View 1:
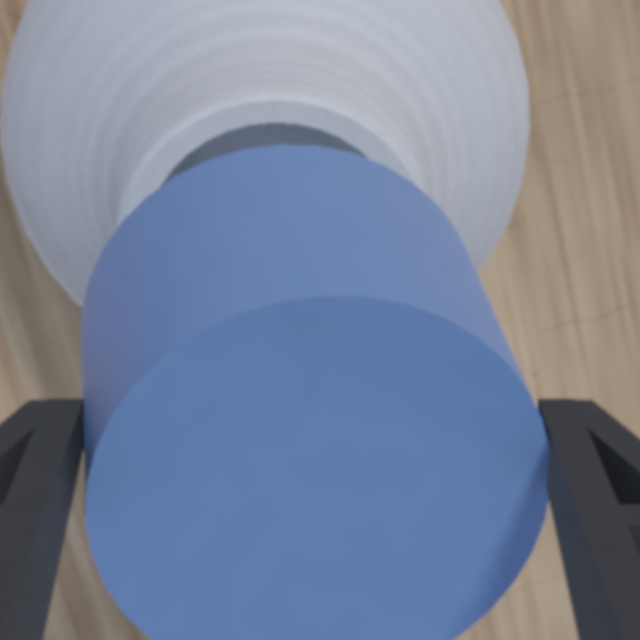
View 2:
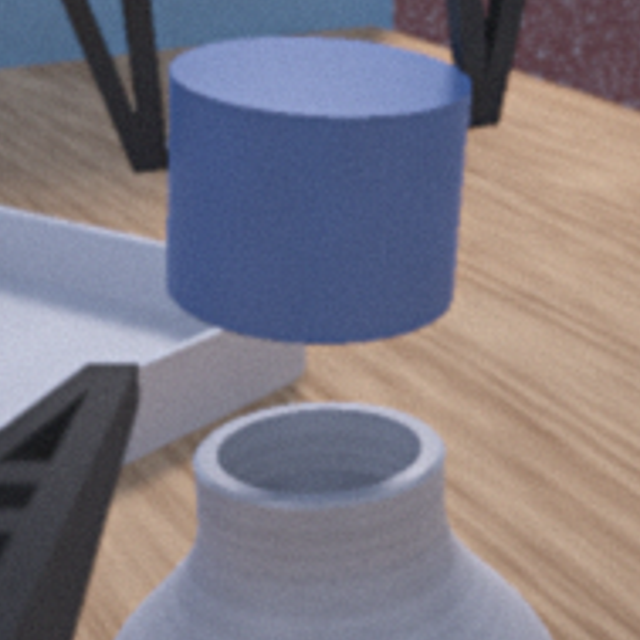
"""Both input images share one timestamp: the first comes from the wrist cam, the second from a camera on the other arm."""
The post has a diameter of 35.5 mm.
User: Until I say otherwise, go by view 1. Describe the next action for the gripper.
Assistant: Swing the gripped component's tail end 4° left and 4° to the near side, pivoting on its leading end. Move the gripped component 0.0012 m to the far side. Then slide it straight on.
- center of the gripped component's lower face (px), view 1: [281, 326]
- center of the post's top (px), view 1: [275, 246]
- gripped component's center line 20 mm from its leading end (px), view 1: [306, 435]
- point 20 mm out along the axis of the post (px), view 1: [281, 322]
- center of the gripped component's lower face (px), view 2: [310, 287]
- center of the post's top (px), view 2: [319, 448]
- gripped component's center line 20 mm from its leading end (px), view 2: [317, 149]
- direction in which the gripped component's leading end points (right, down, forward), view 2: [-0.07, 0.94, 0.34]
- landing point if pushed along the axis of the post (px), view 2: [317, 445]
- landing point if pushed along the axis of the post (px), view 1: [274, 236]
